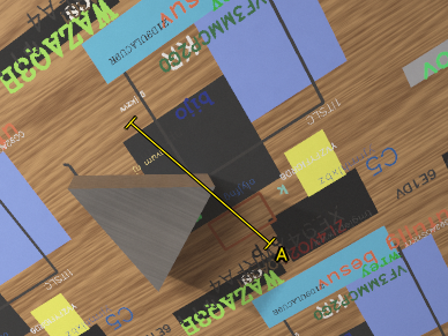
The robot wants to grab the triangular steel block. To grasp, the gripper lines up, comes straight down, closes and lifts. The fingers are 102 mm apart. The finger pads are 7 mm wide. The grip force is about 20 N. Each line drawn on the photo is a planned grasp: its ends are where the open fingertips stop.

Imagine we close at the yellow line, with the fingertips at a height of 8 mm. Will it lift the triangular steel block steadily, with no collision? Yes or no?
No
